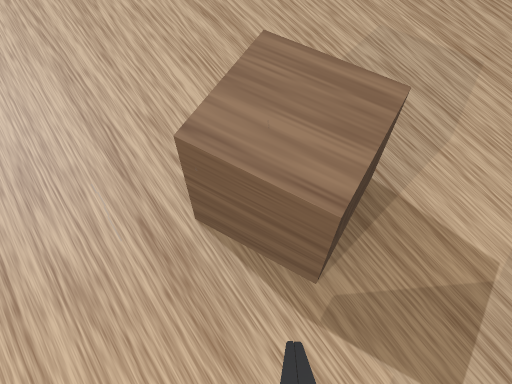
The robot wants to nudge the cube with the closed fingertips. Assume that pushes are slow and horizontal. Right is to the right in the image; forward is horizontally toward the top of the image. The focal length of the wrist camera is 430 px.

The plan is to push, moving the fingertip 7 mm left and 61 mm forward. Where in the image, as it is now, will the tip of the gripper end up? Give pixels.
(264, 163)

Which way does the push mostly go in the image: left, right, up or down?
up

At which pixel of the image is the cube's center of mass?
(290, 160)

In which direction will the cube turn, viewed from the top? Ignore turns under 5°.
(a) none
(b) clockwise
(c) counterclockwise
b
